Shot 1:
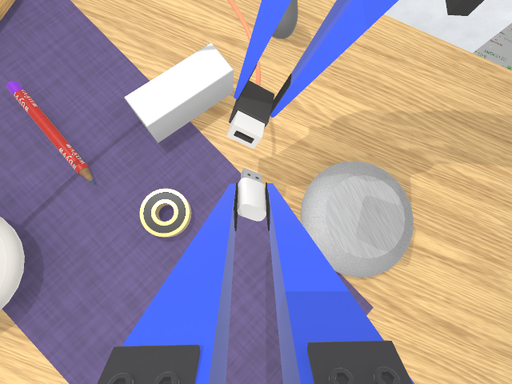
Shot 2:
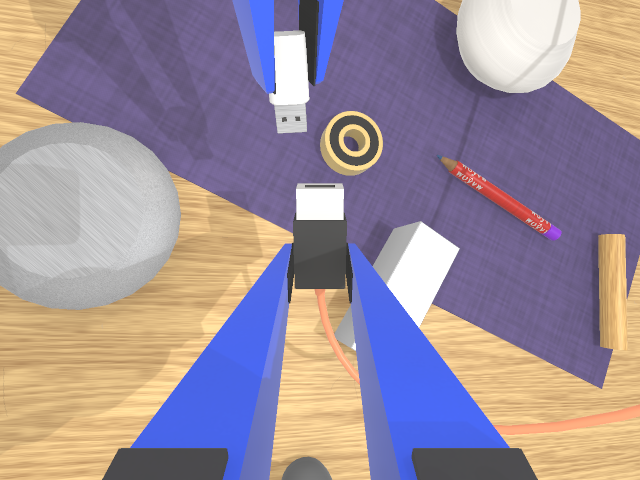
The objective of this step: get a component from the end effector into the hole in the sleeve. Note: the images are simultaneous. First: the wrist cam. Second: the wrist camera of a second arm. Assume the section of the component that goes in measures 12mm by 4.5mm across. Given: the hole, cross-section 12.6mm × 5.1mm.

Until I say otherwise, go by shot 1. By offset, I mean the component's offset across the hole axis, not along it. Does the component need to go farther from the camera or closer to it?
Closer to the camera, by 6 mm.

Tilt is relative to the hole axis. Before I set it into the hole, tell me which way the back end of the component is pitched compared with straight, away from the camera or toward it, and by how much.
Toward the camera by 18.5°

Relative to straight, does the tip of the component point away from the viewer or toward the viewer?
away

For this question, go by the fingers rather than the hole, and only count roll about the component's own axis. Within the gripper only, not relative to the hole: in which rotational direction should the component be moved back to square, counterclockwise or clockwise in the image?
Counterclockwise

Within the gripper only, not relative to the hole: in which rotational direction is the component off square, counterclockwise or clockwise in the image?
Clockwise

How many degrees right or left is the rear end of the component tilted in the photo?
7.3° right.

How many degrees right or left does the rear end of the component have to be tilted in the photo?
7.3° left.

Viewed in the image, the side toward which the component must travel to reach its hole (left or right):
Left

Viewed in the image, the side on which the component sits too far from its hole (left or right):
Right
